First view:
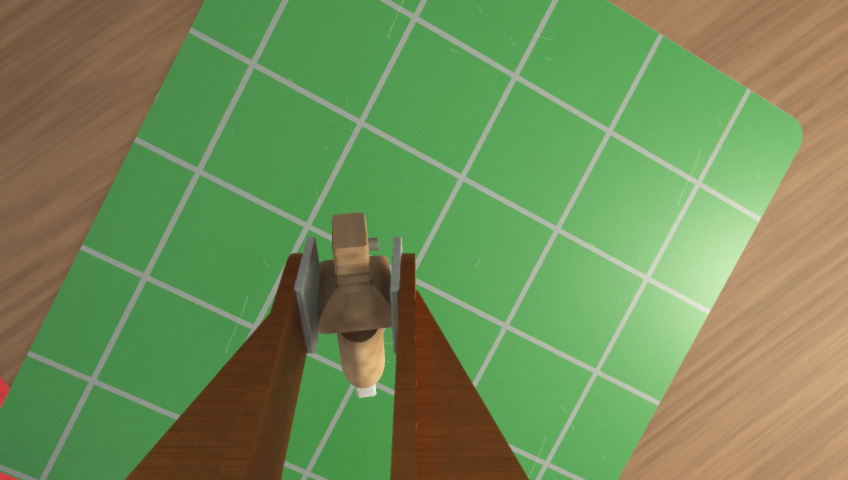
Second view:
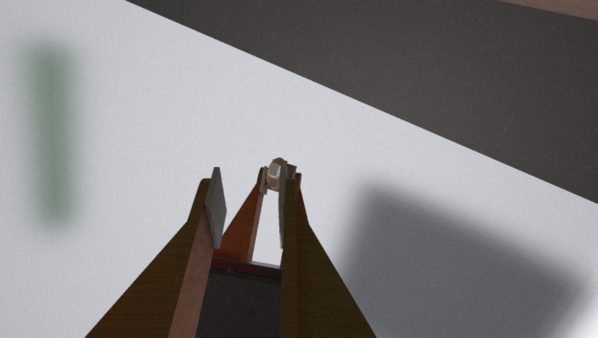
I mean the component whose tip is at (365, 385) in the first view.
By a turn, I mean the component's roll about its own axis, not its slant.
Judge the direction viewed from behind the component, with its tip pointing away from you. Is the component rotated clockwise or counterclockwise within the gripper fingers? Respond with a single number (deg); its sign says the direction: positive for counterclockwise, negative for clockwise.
8.1
